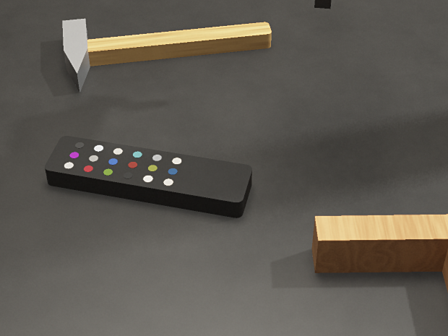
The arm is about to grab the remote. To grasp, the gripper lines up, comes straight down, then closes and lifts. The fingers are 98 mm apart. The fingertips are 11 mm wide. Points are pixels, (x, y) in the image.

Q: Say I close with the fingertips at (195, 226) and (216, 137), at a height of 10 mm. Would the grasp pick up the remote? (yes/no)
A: yes
